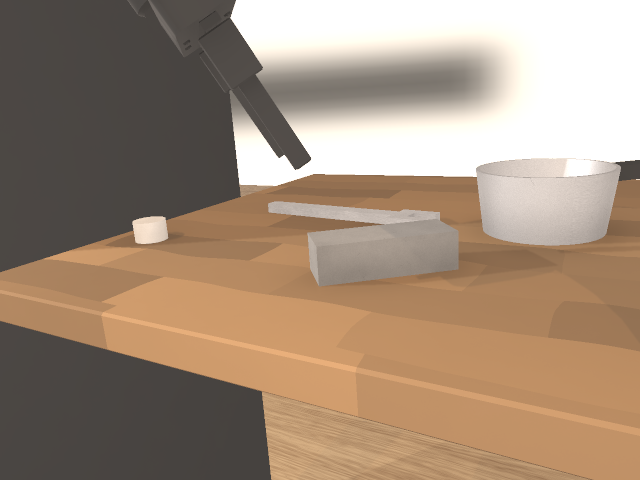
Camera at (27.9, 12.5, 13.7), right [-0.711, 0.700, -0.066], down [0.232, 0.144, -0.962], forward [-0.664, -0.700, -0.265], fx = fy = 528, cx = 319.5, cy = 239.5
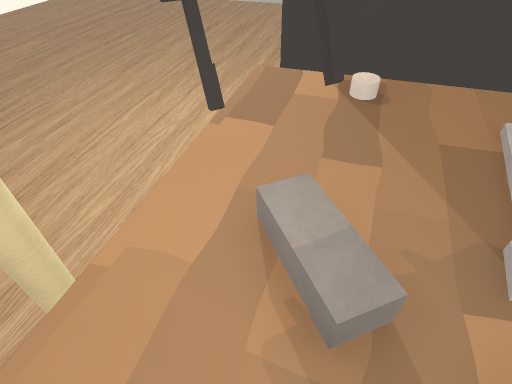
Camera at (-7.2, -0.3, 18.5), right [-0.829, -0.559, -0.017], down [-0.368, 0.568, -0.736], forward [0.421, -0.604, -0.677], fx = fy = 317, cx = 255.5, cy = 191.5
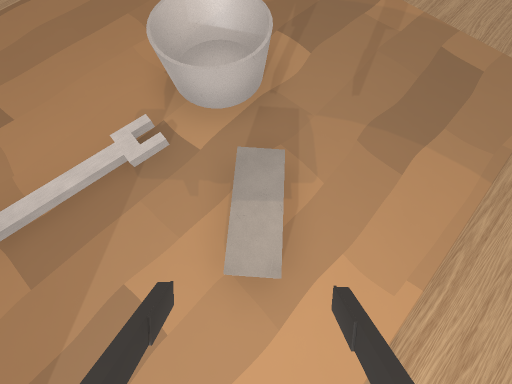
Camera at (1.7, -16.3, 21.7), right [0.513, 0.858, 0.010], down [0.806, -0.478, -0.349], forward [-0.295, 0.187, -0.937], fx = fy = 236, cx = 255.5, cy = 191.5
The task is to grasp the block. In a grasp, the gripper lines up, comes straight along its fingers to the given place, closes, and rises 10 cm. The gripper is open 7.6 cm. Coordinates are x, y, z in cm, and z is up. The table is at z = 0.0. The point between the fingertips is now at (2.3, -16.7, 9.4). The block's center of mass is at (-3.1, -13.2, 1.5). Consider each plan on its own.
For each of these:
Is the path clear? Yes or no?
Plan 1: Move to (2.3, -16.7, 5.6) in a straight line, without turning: Yes
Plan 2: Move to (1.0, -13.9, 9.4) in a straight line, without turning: Yes
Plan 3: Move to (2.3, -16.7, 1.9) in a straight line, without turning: Yes
